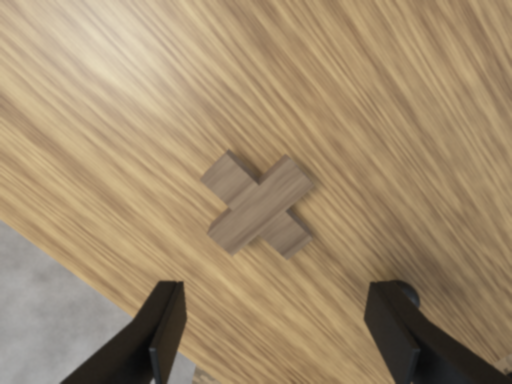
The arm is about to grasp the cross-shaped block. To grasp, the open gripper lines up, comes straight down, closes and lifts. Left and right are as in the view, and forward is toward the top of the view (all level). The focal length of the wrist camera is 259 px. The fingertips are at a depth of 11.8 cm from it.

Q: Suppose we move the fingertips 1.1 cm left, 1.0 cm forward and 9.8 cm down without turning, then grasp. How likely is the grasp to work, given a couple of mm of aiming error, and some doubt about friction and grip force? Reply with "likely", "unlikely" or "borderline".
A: borderline

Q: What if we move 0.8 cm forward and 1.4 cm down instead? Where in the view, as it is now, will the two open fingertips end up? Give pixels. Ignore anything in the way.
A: (191, 266) and (357, 267)

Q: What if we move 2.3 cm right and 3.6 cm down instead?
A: (240, 256) and (380, 256)
